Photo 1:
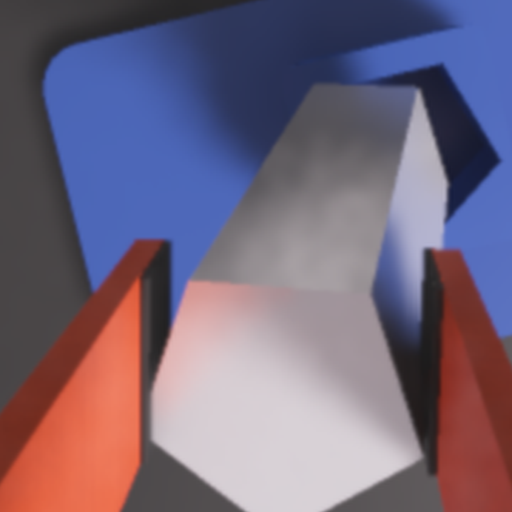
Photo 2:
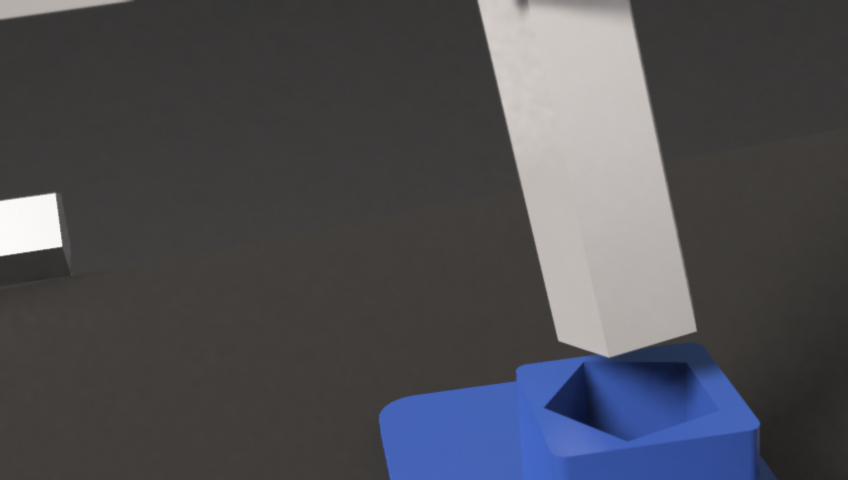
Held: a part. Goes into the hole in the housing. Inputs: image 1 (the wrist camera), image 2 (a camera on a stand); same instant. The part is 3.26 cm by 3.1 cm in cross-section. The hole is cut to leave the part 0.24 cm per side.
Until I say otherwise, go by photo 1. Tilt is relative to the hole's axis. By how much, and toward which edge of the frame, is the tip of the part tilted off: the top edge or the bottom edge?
10° toward the top edge
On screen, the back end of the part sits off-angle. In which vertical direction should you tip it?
Up
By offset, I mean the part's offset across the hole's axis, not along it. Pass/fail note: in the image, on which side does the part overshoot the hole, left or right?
Left
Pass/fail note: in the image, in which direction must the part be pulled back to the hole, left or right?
Right
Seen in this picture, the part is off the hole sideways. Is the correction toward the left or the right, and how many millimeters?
Toward the right, 8.4 mm
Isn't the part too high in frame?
Yes
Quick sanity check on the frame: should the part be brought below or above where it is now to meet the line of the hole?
Below
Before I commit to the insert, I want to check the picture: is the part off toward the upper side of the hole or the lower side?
It's off toward the upper side in the picture.
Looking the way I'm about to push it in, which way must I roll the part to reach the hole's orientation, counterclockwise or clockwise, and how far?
Counterclockwise, 15°.
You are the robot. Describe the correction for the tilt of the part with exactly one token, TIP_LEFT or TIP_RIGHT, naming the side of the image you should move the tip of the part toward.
TIP_LEFT
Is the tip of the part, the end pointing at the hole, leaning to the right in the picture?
Yes
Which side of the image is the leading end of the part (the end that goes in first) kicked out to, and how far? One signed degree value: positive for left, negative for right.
-6°
